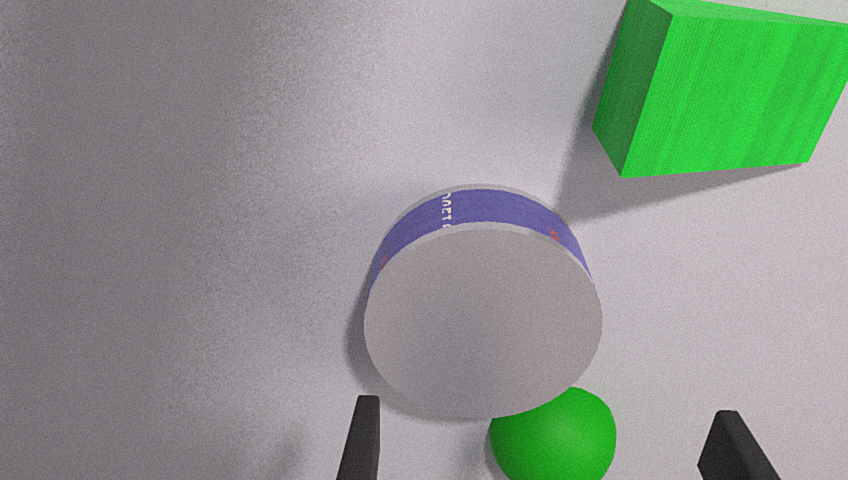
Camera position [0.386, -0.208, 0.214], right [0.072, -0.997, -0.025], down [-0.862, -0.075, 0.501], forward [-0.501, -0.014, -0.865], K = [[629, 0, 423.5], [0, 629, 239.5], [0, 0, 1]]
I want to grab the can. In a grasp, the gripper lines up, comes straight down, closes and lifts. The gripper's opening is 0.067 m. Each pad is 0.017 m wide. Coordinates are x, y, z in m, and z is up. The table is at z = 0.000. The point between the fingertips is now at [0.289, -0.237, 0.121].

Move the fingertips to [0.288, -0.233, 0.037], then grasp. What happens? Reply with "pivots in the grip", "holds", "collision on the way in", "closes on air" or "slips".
closes on air

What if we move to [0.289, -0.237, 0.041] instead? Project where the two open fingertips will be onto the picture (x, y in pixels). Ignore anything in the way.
[401, 234] and [614, 243]

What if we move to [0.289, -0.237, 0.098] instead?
[386, 351] and [669, 363]

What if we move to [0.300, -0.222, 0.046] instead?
[351, 205] and [575, 214]

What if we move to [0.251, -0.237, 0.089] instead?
[384, 434] and [624, 444]

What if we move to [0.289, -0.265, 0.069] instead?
[494, 291] and [736, 301]

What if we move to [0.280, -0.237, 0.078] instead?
[390, 330] and [637, 340]
